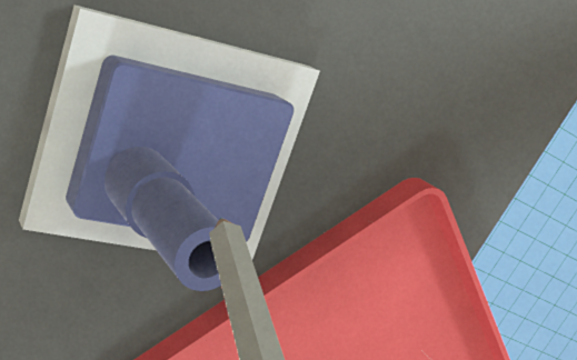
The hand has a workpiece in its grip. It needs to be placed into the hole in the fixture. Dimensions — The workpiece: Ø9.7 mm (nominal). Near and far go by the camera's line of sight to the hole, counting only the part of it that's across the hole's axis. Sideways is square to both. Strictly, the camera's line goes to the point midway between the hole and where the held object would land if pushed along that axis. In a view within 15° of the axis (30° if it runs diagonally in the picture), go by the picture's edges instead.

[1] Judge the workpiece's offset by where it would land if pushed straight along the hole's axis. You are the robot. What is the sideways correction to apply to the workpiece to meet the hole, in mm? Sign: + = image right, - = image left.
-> -10 mm

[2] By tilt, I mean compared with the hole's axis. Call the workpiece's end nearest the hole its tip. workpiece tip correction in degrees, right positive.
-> -12

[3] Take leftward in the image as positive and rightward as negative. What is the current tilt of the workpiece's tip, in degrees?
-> -12°

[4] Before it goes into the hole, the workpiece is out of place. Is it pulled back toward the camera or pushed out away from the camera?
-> Pulled back

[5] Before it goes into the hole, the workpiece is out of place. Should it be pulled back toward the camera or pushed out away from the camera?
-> Pushed out

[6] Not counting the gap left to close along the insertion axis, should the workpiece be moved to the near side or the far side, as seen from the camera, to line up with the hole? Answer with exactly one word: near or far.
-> far
